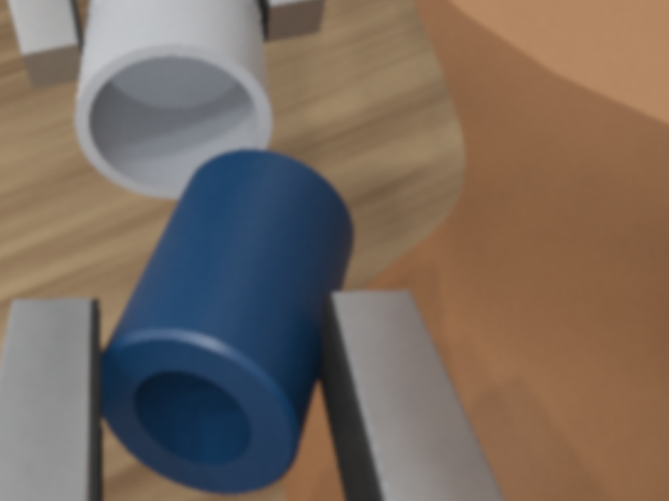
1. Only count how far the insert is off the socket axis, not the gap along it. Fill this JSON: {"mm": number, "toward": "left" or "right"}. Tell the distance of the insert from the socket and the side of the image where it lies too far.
{"mm": 10.4, "toward": "right"}
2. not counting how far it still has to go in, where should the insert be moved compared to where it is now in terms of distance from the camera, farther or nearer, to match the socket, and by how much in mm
nearer, 3.2 mm
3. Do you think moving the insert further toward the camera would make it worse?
No
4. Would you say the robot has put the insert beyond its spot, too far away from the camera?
Yes
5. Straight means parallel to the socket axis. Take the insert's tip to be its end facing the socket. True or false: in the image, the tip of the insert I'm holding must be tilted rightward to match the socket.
False
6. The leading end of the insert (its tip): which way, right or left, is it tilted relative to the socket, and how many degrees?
Right, 17.3°
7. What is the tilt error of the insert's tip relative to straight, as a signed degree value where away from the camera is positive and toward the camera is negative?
+5.2°
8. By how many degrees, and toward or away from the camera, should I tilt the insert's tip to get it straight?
5.2 degrees, toward the camera.
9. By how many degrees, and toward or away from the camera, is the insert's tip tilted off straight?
5.2 degrees, away from the camera.
